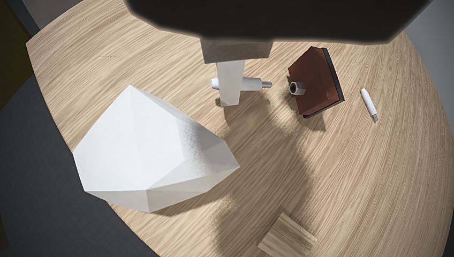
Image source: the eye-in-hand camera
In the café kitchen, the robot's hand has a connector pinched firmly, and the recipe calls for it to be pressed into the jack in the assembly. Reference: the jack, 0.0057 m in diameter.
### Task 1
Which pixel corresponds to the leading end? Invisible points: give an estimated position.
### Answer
(271, 84)
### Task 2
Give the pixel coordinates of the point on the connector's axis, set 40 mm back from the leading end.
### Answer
(224, 83)
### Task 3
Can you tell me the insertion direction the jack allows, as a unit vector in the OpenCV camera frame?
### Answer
[0.96, -0.06, 0.28]
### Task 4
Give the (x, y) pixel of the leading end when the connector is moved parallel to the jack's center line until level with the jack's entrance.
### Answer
(292, 85)
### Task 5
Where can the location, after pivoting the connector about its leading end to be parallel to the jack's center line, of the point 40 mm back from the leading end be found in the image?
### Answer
(224, 83)
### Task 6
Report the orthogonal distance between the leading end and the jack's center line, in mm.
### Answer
2.4 mm
